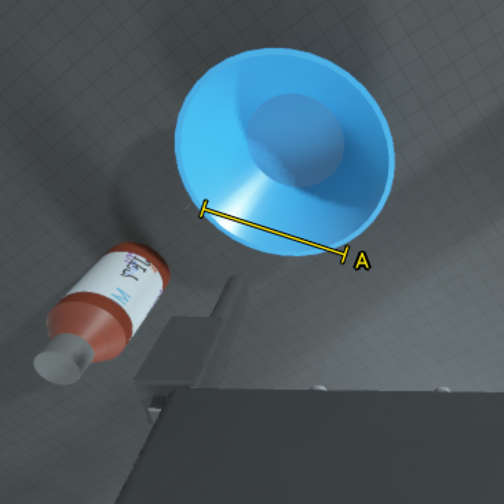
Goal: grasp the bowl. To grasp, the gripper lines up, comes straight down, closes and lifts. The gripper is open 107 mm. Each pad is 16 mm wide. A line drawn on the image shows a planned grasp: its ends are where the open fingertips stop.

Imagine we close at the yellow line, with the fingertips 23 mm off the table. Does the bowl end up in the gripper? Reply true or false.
false
